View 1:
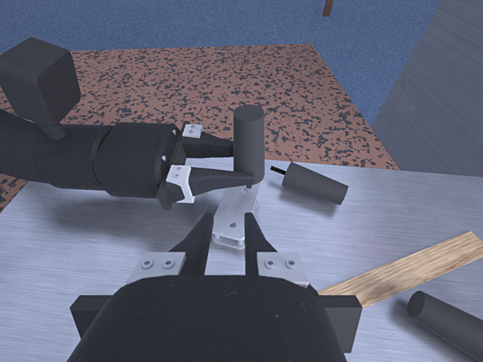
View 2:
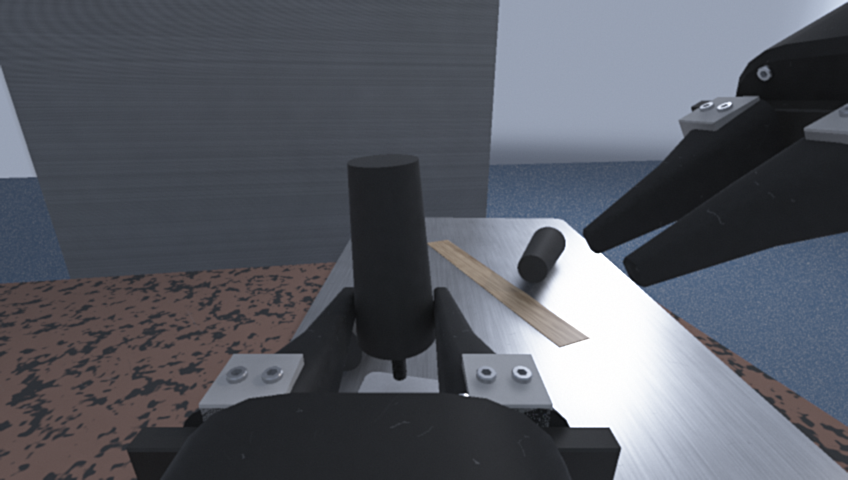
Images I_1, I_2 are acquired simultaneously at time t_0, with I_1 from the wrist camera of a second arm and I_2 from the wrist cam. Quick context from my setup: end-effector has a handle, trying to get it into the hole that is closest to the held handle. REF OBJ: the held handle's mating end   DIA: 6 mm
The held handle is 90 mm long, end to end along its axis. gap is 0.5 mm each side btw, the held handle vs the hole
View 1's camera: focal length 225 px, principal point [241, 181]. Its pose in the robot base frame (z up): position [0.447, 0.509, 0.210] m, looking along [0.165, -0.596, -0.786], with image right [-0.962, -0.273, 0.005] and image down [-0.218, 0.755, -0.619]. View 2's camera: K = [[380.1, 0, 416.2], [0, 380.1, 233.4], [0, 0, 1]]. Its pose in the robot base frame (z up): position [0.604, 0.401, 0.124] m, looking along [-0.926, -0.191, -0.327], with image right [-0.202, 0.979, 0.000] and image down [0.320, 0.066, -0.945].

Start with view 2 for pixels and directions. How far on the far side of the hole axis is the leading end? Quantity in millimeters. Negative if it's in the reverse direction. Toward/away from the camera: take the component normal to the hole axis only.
5.1
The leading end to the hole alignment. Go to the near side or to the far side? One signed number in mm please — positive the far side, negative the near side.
-5.1
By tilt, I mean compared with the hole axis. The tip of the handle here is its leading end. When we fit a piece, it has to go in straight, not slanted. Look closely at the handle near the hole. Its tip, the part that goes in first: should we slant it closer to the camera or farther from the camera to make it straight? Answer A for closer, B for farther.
A
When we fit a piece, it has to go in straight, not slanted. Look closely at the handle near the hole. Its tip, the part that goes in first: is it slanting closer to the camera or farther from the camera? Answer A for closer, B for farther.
B
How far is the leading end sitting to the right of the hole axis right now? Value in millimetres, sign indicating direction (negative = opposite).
0.3
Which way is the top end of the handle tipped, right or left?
It's tipped left.
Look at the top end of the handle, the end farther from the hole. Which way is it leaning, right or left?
Left
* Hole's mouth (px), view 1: [244, 190]
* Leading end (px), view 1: [249, 186]
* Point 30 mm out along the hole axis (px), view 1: [244, 173]
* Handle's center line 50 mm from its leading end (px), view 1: [248, 151]
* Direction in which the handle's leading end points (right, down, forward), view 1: [0.03, 0.66, 0.75]
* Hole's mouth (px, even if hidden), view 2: [399, 400]
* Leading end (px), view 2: [400, 376]
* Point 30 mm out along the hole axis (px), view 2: [398, 337]
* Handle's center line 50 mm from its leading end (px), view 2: [391, 267]
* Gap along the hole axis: 7.9 mm
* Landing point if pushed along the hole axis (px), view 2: [400, 391]
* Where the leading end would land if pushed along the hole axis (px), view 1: [248, 191]
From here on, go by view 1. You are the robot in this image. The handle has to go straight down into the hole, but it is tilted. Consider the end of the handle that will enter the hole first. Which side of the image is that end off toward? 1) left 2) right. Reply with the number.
2
